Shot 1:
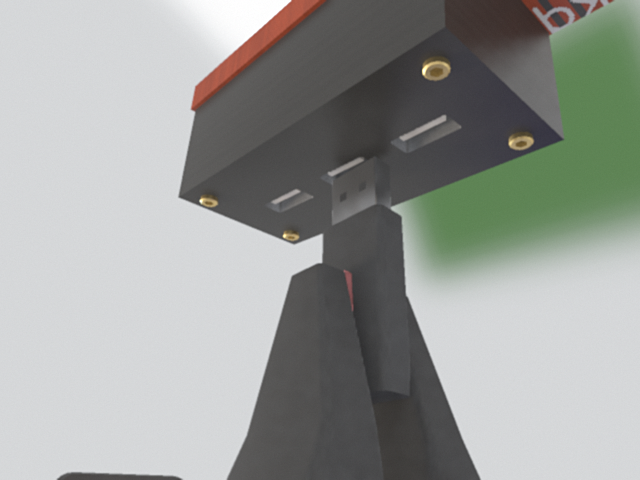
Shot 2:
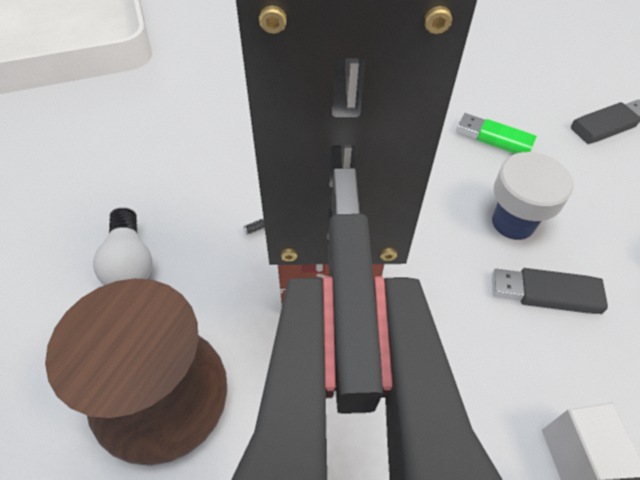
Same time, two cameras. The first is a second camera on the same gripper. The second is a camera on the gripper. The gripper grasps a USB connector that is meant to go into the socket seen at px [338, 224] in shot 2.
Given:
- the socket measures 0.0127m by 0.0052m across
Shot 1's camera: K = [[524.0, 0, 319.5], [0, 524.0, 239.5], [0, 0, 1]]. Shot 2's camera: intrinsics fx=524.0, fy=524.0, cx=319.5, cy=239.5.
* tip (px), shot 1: [360, 172]
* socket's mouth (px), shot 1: [424, 135]
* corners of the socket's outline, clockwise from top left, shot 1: [389, 142], [445, 114], [462, 127], [406, 153]
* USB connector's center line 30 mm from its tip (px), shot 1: [362, 311]
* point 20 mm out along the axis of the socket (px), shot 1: [426, 233]
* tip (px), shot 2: [343, 185]
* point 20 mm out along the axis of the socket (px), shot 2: [342, 298]
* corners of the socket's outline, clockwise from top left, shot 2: [328, 208], [351, 208], [348, 240], [327, 240]
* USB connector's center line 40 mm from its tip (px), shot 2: [356, 372]
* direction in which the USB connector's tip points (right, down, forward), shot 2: [-0.04, -0.86, 0.50]
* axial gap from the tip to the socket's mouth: 2 mm
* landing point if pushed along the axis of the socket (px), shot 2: [342, 179]
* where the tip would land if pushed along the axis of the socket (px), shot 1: [360, 165]
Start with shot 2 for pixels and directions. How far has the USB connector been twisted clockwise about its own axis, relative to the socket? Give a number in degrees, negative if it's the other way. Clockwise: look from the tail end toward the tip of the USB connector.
0.0
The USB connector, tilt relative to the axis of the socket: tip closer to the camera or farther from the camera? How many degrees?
closer, 5.1°
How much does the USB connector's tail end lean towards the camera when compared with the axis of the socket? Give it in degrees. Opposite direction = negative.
-5.1
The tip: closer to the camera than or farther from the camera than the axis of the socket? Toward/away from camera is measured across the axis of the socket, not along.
closer
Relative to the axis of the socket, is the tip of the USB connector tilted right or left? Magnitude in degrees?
left, 1.0°
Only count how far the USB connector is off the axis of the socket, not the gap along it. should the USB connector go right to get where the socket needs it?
no
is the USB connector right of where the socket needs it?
yes
